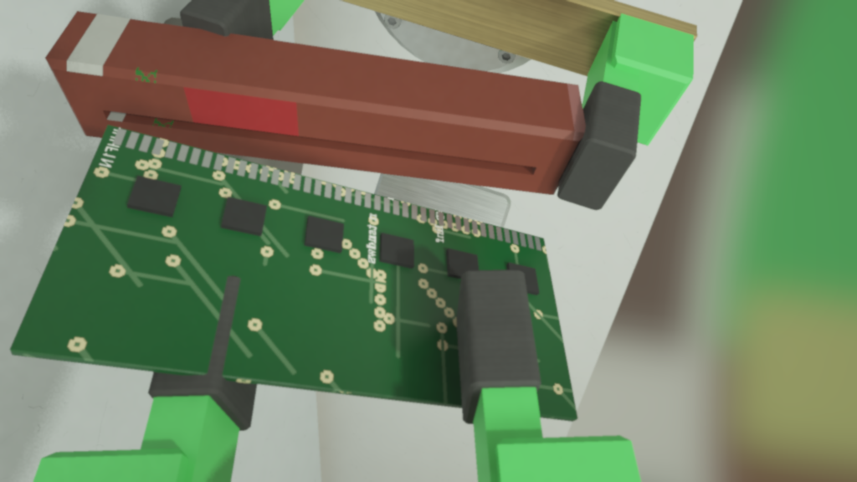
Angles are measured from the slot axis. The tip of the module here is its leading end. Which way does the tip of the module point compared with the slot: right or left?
Left
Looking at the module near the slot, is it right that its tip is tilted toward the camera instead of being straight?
No
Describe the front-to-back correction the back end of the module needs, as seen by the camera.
Leaning away from the camera
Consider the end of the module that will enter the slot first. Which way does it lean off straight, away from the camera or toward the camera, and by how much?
Away from the camera, 1.6°
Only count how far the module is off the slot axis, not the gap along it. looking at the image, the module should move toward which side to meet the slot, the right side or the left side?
the left side
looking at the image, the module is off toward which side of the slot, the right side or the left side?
the right side
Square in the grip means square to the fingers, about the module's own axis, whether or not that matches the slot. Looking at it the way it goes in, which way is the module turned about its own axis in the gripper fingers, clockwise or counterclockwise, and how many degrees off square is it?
23.8° clockwise
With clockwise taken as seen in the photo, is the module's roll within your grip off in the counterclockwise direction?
No
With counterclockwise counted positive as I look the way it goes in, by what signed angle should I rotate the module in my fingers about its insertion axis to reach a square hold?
23.8°
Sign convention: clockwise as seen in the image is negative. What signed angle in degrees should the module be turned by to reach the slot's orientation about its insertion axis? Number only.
16.3
